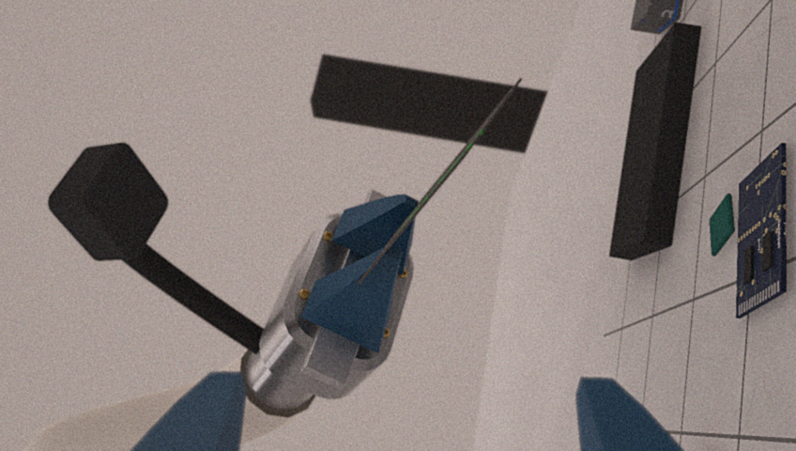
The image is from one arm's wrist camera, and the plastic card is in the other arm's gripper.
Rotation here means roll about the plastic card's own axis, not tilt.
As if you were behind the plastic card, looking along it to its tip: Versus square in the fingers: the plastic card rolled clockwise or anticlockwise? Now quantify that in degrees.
14.6 degrees anticlockwise

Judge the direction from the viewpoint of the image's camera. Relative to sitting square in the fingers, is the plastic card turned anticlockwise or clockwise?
clockwise

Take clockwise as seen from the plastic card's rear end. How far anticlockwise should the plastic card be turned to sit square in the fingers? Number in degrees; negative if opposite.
-14.6

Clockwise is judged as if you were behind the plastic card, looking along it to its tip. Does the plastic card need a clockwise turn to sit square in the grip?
yes
